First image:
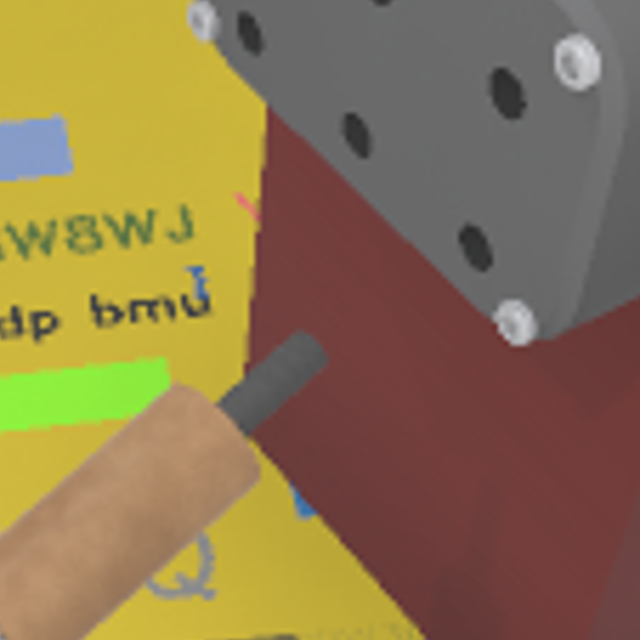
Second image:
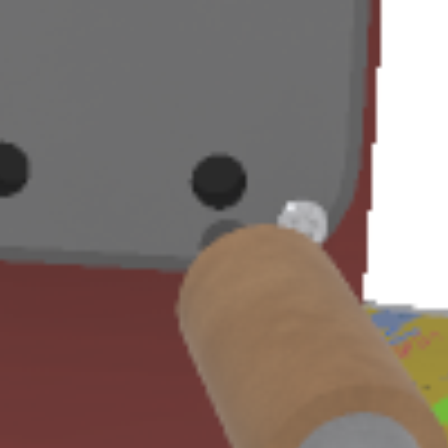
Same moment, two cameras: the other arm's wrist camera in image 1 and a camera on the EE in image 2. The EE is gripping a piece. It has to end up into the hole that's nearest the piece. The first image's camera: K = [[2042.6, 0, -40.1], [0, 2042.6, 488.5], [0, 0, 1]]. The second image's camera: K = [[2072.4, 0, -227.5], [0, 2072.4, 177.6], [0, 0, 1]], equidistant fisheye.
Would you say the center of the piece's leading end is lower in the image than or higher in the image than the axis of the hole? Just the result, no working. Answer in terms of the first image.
Lower
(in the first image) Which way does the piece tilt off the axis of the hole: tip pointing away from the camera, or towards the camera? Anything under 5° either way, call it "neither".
neither
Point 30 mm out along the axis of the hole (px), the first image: (240, 359)
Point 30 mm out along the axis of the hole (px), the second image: (227, 220)
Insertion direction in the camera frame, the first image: [0.87, -0.41, 0.27]
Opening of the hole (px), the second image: (219, 181)
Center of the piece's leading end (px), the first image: (312, 347)
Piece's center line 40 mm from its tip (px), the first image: (31, 595)
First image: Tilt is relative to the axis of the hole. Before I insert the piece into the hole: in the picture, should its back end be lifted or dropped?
Lifted
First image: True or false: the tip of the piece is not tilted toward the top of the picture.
False
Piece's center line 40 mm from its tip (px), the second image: (334, 439)
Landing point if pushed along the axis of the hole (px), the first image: (473, 270)
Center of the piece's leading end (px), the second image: (226, 243)
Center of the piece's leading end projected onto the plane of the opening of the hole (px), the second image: (220, 214)
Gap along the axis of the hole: 21.0 mm
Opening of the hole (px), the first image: (475, 248)
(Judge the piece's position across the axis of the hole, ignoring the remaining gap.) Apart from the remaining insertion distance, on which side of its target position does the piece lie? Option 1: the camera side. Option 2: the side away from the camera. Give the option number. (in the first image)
2
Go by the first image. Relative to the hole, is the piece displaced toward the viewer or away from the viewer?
Away from the viewer
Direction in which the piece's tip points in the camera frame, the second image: [0.01, -0.31, 0.95]
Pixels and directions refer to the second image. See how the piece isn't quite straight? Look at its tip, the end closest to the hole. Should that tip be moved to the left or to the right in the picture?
Right
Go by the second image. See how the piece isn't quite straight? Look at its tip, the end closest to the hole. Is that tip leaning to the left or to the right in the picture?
Left
